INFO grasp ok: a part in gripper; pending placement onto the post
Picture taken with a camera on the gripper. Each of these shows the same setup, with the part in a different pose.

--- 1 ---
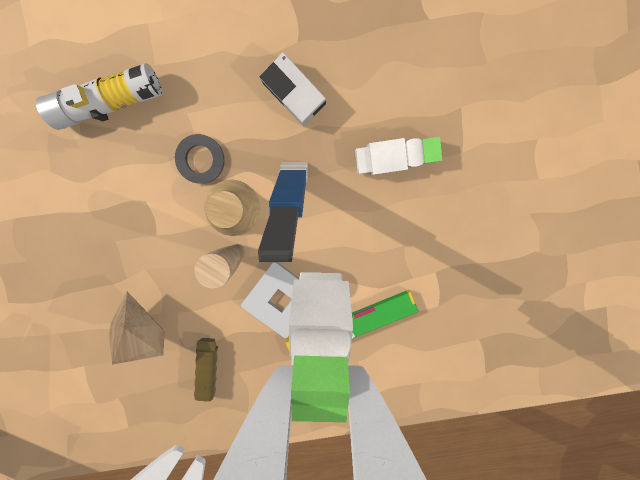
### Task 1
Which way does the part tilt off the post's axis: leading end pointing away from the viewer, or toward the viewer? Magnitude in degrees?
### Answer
Toward, 5 deg
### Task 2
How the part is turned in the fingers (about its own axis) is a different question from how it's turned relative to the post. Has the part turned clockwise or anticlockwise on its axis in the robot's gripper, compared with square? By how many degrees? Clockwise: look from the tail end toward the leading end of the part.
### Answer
Clockwise, 2 deg
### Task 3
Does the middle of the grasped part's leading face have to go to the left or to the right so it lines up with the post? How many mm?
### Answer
Left, 23.3 mm
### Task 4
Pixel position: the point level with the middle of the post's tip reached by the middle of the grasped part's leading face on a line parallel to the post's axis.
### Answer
[320, 280]
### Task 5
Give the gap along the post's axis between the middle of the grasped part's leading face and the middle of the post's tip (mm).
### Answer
0.6 mm

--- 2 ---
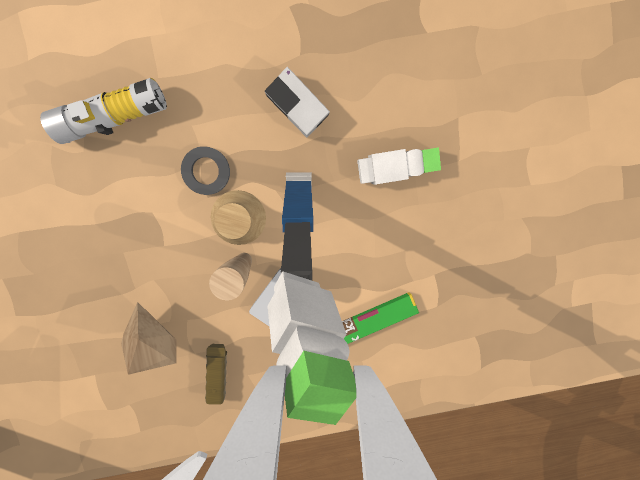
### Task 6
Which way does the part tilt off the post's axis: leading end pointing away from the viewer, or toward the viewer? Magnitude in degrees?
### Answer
Toward, 1 deg
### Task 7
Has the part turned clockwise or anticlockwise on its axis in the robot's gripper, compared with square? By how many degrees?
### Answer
Clockwise, 28 deg
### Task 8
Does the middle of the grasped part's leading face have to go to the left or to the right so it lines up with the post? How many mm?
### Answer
Left, 0.1 mm
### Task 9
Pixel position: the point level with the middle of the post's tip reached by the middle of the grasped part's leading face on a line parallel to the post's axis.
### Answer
[296, 277]
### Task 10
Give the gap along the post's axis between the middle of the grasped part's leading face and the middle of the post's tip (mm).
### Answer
6.3 mm

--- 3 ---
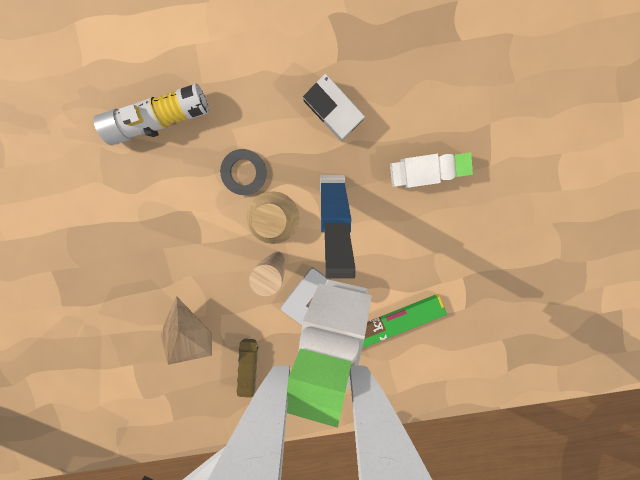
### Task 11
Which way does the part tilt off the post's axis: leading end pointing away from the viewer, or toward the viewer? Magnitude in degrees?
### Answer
Away, 4 deg
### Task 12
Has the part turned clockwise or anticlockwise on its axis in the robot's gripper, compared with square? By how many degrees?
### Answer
Clockwise, 7 deg
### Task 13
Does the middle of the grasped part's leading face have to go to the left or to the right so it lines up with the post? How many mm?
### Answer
Left, 1.8 mm
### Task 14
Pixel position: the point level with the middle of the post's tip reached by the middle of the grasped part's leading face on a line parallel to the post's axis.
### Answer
[344, 274]
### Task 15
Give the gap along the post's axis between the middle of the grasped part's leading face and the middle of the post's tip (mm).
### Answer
15.6 mm

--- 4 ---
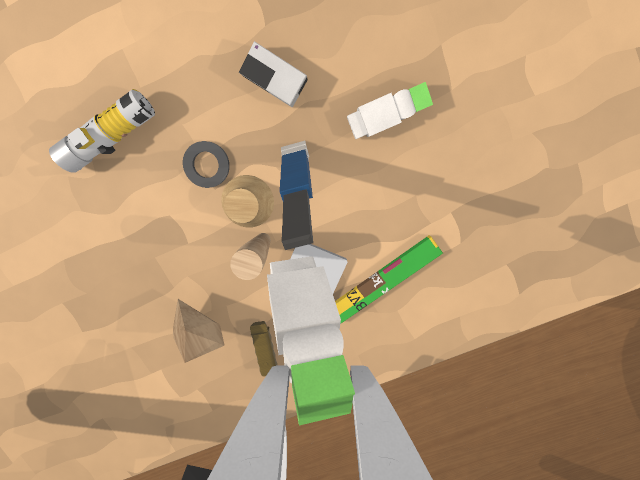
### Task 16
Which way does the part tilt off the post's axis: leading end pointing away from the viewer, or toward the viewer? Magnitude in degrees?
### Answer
Toward, 11 deg
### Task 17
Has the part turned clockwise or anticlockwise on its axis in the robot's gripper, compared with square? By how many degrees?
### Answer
Clockwise, 2 deg
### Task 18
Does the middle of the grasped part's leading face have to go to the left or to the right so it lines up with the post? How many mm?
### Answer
Right, 3.0 mm
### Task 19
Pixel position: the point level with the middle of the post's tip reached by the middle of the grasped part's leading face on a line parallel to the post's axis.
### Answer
[291, 239]
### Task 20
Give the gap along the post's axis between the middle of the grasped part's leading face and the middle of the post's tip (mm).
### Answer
24.0 mm

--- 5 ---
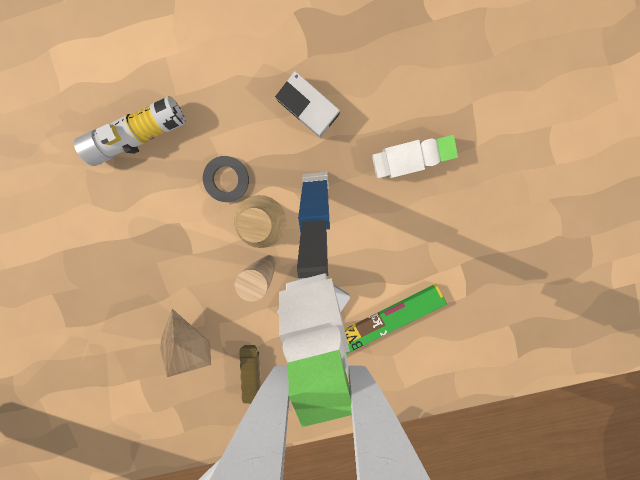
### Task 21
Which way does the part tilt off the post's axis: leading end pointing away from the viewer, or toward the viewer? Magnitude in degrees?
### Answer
0 deg
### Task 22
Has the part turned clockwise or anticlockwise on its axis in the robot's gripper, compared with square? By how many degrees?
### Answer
Anticlockwise, 13 deg
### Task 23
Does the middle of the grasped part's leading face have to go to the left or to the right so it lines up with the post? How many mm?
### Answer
Right, 1.9 mm
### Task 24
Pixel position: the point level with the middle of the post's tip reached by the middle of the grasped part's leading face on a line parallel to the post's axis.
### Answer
[308, 274]
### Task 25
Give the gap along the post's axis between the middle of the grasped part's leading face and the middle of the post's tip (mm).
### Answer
10.7 mm

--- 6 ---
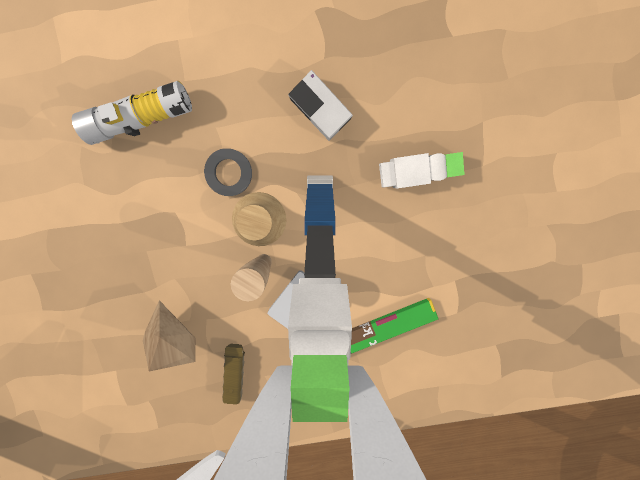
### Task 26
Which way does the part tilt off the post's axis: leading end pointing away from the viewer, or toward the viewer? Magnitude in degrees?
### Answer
0 deg
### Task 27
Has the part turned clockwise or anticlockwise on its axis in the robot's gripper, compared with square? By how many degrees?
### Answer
0 deg
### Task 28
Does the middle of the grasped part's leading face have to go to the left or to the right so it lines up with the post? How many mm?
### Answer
0.0 mm
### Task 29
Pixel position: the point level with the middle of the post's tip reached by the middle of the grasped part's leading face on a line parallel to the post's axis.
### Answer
[319, 281]
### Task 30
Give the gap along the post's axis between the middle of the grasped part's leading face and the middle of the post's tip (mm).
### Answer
4.6 mm

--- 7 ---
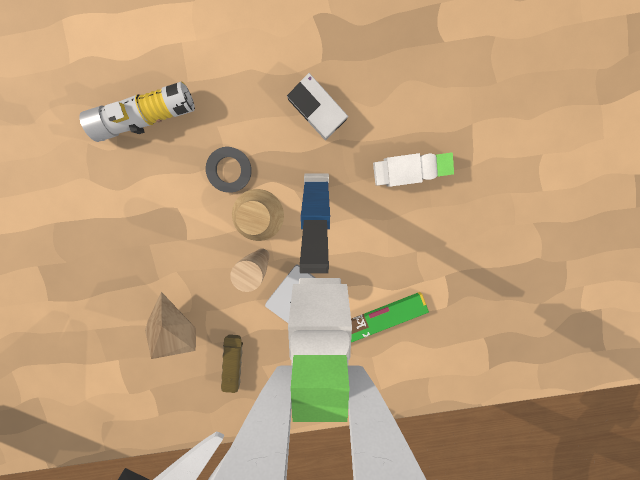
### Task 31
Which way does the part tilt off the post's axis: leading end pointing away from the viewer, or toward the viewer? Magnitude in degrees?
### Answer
0 deg
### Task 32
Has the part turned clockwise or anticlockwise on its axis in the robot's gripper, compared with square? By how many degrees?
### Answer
0 deg
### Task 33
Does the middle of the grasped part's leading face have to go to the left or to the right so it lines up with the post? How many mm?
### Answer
Left, 3.1 mm
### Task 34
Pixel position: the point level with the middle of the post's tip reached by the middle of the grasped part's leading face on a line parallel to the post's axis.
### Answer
[320, 266]
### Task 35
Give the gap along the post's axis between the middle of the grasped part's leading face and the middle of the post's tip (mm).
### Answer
18.7 mm

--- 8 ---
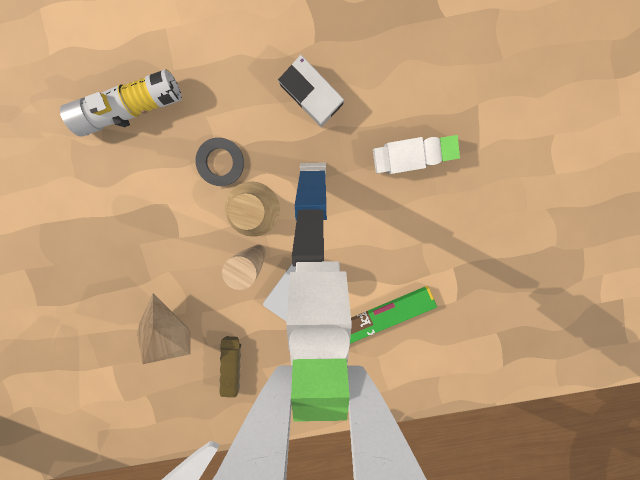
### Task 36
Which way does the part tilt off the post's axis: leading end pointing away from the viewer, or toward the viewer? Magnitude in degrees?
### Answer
Toward, 12 deg
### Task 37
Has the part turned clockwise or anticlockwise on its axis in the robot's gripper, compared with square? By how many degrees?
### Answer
0 deg
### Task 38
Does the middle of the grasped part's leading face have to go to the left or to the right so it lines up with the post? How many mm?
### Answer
Left, 4.9 mm
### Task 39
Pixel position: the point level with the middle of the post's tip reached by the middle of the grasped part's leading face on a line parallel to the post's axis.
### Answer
[317, 263]
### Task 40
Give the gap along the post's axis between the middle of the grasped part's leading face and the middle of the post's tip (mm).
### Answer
5.7 mm
